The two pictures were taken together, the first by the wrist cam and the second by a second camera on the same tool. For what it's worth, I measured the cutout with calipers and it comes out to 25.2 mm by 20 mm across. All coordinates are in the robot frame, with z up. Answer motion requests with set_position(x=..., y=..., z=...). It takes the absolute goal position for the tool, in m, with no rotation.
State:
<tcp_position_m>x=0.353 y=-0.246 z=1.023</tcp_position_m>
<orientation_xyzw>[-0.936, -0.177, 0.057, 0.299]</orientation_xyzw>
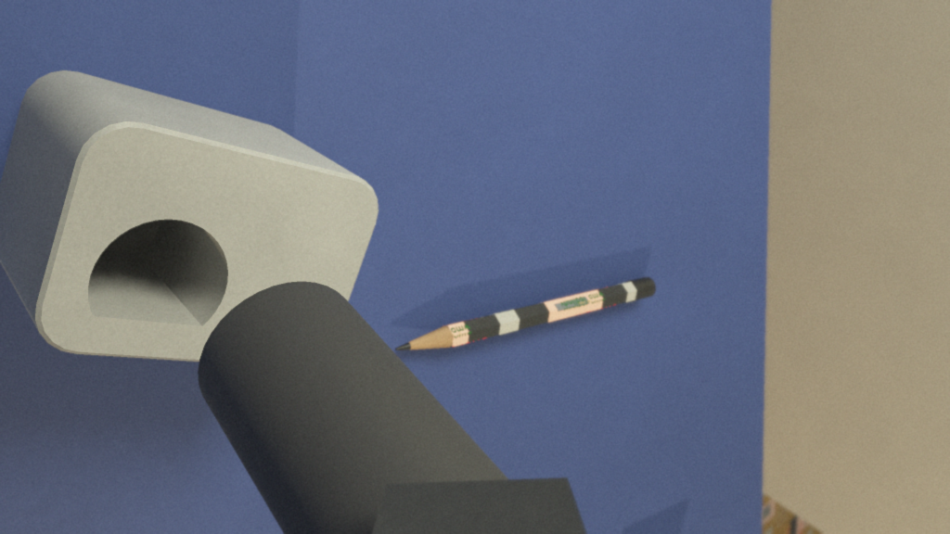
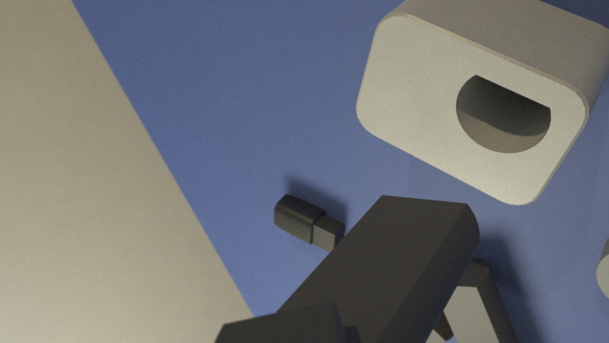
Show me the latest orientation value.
[-0.936, -0.177, 0.057, 0.299]

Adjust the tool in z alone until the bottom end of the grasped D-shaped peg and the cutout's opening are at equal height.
set_position(x=0.353, y=-0.246, z=0.979)
